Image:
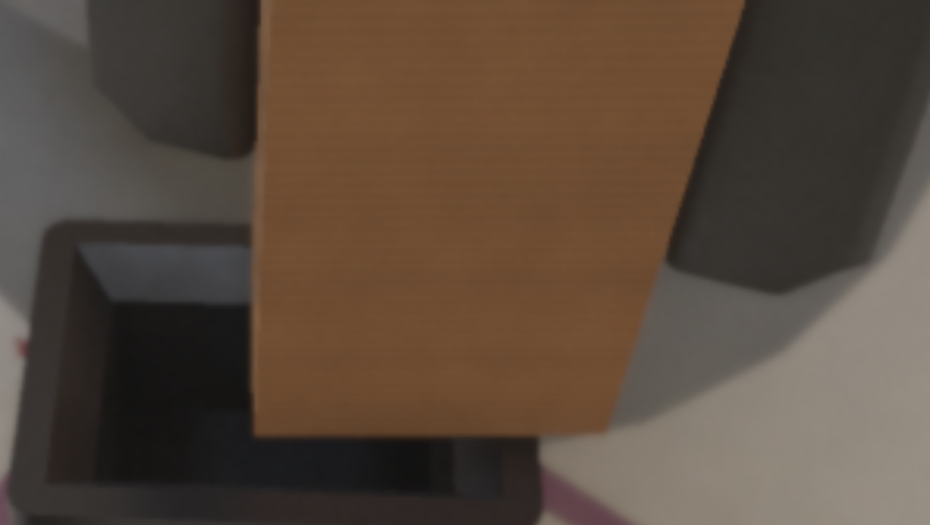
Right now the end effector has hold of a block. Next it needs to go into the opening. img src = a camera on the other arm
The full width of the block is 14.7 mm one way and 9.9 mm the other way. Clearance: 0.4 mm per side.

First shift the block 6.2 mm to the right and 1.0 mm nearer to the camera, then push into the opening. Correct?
Not yet. That move goes the wrong way. Roll the block 3° clockwise, as seen from its back end. Shift the block 6.2 mm to the left and 1.0 mm nearer to the camera. Then slide it straight in.

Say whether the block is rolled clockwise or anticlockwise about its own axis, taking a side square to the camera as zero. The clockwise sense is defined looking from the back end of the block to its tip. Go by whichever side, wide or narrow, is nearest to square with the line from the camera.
anticlockwise
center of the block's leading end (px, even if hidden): (421, 356)
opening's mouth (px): (277, 364)
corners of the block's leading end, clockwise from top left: (263, 284), (567, 283), (589, 434), (266, 434)
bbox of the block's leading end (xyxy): [263, 283, 589, 434]
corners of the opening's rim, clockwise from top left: (109, 271), (453, 280), (460, 466), (90, 453)
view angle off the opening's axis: 44°

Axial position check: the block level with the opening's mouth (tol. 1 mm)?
yes
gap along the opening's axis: 0.2 mm
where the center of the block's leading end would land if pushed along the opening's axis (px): (420, 359)
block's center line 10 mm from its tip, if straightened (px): (451, 168)
